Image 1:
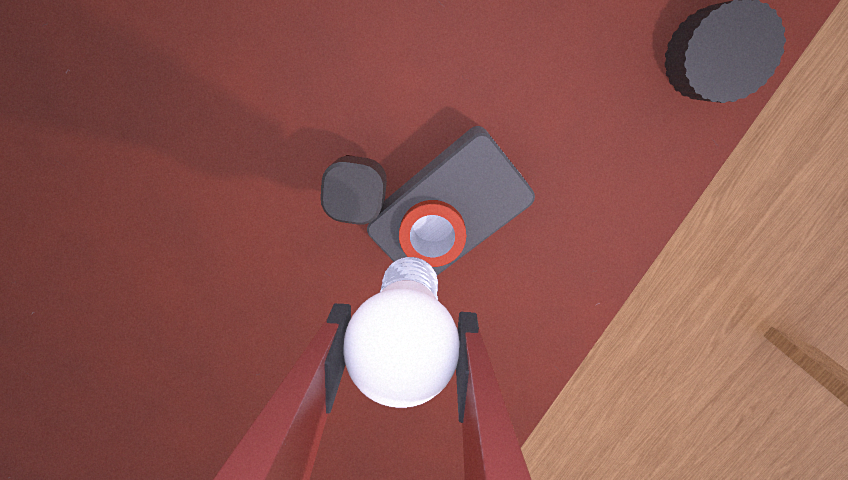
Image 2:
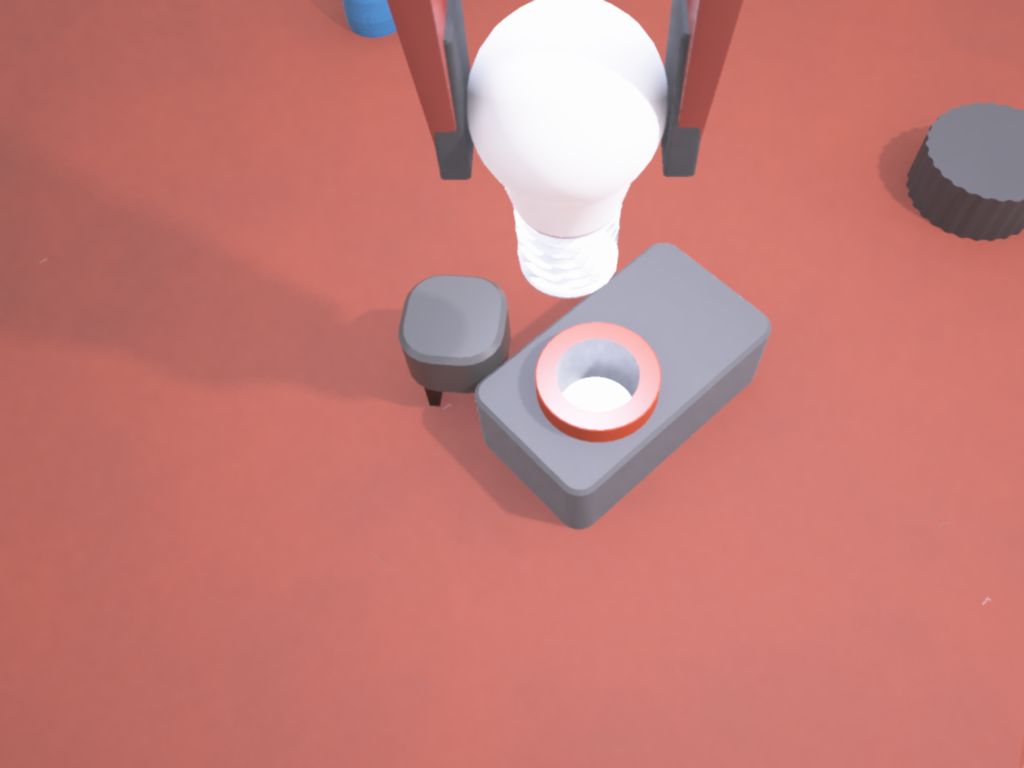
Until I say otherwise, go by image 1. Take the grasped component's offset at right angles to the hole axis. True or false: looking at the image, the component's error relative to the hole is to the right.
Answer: False
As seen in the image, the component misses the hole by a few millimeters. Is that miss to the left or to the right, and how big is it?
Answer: To the left, 9.4 mm
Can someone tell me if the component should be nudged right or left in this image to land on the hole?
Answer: It should be nudged right.
